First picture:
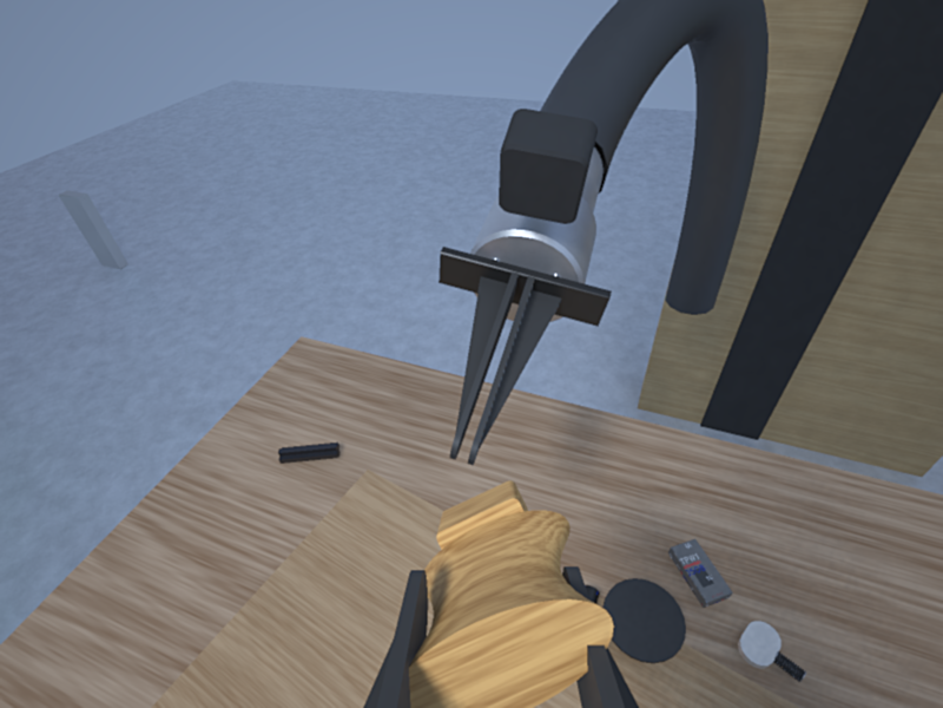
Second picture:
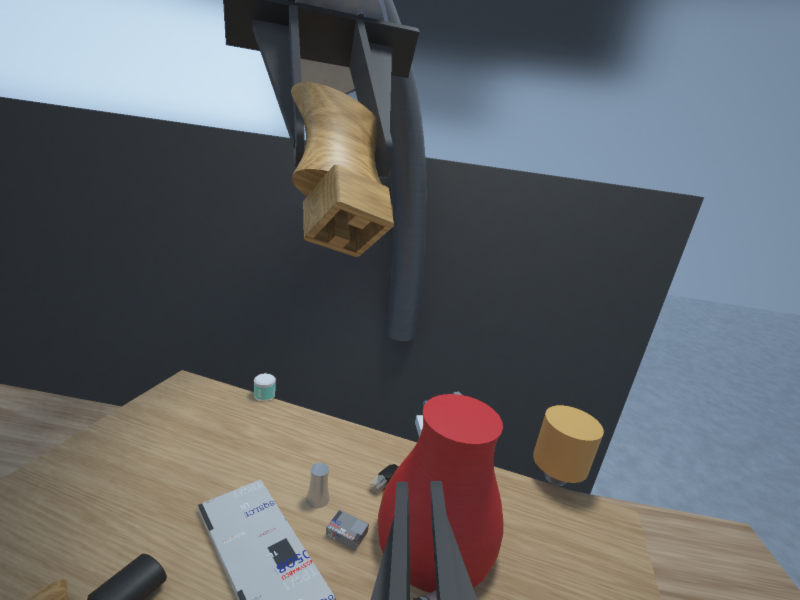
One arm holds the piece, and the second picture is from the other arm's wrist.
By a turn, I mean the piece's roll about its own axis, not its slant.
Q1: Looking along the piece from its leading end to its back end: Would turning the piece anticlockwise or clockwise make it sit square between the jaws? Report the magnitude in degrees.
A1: anticlockwise, 24°
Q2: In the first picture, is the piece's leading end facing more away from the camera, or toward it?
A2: away
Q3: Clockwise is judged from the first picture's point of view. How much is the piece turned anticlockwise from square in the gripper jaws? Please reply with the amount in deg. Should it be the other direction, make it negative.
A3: 24
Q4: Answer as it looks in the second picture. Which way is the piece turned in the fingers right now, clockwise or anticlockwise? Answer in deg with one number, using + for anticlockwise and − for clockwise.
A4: -24
